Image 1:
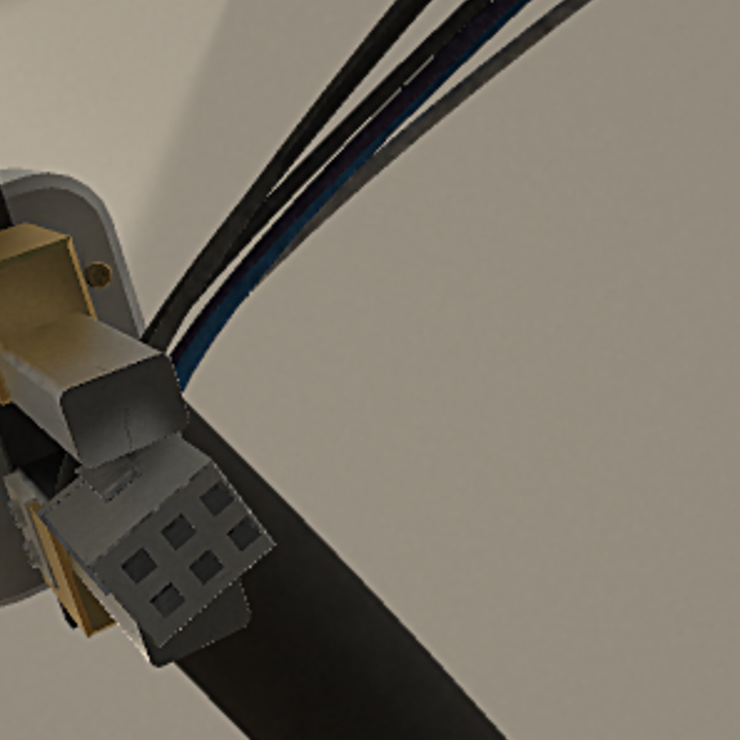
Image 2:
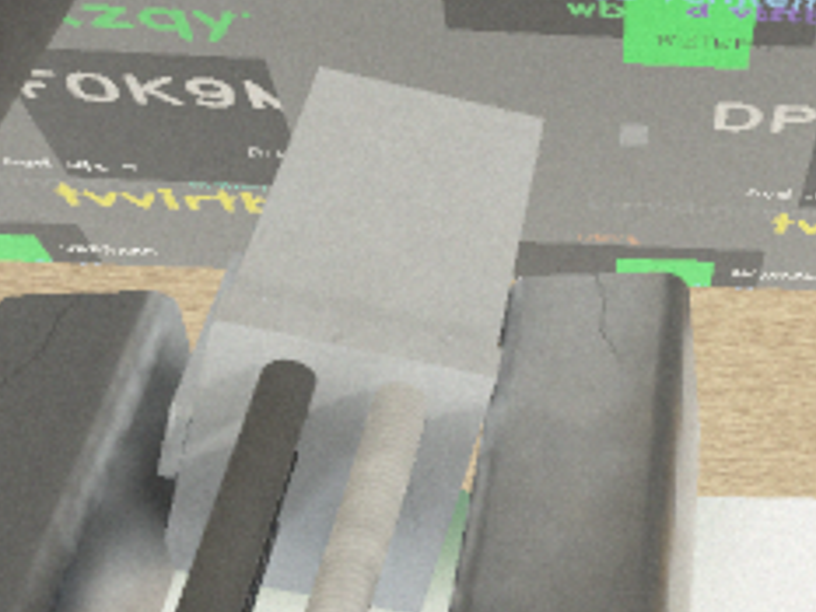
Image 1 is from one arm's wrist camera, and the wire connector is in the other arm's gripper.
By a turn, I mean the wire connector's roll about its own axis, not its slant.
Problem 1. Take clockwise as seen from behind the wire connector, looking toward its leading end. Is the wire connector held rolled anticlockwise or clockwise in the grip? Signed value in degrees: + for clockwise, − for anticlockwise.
19
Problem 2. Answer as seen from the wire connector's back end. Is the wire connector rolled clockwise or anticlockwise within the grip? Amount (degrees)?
clockwise, 19°
